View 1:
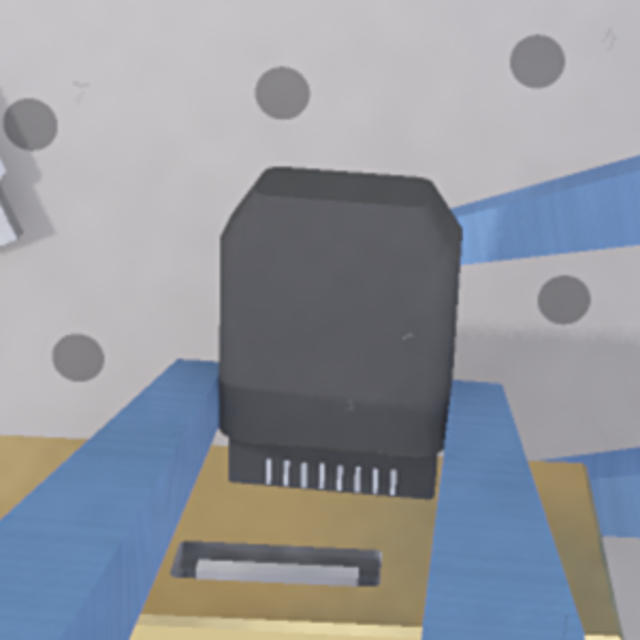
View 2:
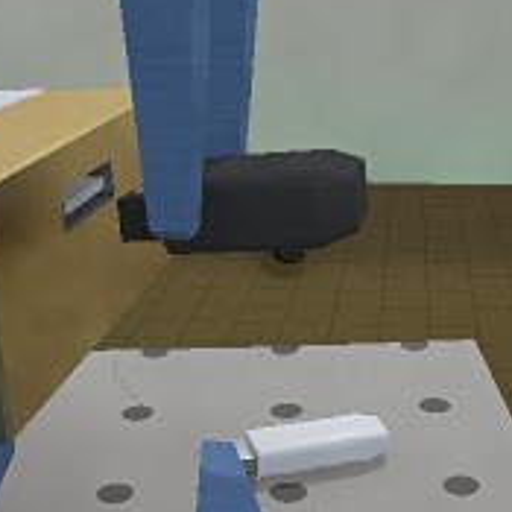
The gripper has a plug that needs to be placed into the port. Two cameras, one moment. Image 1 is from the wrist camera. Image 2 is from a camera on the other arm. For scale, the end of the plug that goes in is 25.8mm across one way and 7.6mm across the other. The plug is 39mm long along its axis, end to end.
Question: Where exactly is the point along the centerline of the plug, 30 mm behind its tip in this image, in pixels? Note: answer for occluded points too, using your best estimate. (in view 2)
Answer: (307, 196)

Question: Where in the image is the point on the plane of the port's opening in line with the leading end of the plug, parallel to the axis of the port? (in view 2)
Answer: (76, 205)

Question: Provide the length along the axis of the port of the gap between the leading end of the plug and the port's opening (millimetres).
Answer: 12.9 mm

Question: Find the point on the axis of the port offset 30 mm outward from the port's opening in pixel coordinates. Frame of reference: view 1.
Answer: (284, 347)

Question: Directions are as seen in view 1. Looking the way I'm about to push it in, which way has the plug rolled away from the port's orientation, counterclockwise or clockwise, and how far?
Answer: Clockwise, 4°.

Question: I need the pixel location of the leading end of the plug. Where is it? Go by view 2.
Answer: (142, 205)

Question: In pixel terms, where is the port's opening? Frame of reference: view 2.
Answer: (89, 195)

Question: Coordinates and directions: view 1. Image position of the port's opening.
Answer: (277, 563)

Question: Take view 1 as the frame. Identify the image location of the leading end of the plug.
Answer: (334, 475)

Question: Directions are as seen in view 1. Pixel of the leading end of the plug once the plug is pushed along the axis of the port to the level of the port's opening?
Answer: (330, 565)

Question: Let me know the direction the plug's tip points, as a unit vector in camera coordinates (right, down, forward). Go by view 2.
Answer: [-0.95, 0.04, 0.31]

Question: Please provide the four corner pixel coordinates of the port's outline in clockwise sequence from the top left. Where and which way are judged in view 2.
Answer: (60, 191), (111, 158), (114, 197), (65, 236)

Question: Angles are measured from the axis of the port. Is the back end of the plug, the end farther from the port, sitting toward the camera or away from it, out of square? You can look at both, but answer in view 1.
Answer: Toward the camera

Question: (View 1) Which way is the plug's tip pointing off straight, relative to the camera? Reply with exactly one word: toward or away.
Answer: away

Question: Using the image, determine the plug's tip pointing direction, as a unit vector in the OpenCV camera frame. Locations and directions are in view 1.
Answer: [-0.05, 0.95, 0.31]

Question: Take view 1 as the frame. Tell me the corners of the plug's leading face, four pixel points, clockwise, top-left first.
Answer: (239, 450), (437, 467), (434, 501), (227, 483)

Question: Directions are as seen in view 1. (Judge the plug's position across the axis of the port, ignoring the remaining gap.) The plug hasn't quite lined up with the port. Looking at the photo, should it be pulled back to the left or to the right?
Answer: It should be pulled back to the left.
